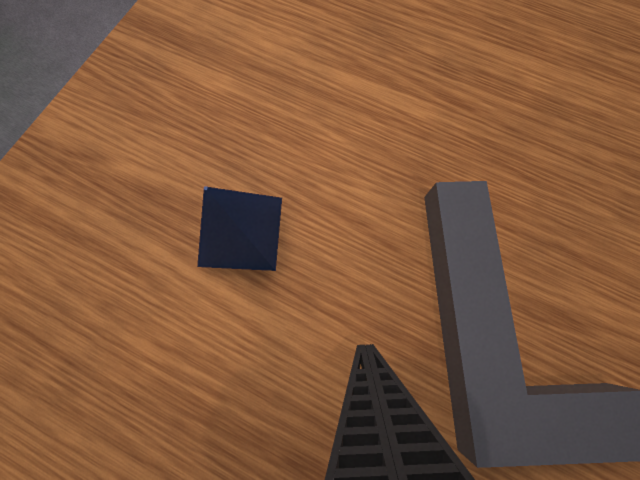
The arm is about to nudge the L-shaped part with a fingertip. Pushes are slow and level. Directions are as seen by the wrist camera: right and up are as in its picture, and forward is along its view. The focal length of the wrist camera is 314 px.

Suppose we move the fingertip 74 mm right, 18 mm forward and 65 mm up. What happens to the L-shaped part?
It slides, and turns clockwise by about 25° (seen from above).

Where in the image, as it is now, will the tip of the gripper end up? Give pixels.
(496, 219)

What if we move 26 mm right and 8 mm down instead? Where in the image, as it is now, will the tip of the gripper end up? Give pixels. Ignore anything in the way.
(419, 367)

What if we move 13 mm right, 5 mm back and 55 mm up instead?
(395, 236)
